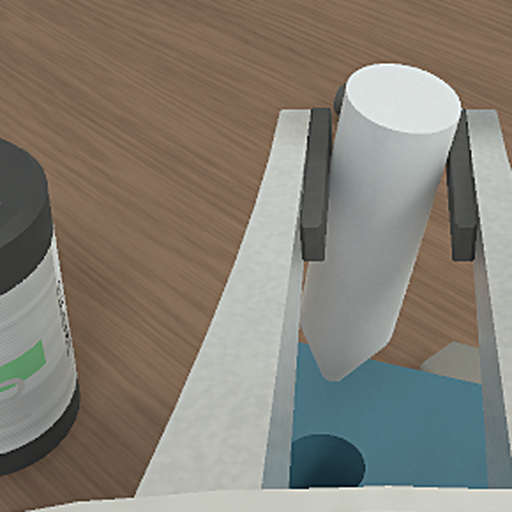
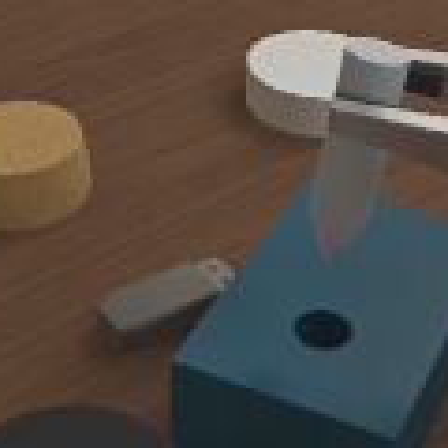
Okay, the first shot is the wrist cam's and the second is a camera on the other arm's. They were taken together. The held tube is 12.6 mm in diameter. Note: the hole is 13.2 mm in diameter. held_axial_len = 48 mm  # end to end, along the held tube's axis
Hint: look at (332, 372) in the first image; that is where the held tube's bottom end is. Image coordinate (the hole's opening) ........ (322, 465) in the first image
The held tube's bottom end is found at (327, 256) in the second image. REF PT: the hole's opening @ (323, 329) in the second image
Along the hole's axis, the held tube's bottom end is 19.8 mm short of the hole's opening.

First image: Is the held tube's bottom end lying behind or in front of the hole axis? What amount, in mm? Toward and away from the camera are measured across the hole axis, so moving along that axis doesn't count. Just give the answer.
behind, 1 mm
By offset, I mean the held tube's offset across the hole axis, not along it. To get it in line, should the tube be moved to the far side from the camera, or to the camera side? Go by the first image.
To the camera side, 1 mm.
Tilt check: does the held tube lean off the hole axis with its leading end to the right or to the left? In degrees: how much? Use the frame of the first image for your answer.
left, 6.8°
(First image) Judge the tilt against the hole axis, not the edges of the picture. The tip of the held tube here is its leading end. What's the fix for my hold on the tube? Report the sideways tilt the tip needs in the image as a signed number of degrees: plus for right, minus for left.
6.8°
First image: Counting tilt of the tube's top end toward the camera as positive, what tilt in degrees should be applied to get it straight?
-5.9°
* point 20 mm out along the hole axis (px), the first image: (327, 375)
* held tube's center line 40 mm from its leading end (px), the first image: (390, 151)
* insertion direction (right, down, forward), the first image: [-0.08, 0.86, 0.50]
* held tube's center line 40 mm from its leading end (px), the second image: (369, 86)
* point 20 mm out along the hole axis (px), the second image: (331, 258)
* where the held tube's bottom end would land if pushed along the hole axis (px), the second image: (319, 327)
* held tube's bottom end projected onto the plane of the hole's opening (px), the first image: (327, 461)
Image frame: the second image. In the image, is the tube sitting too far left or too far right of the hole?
Left
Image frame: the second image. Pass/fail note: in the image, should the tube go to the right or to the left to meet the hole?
To the right
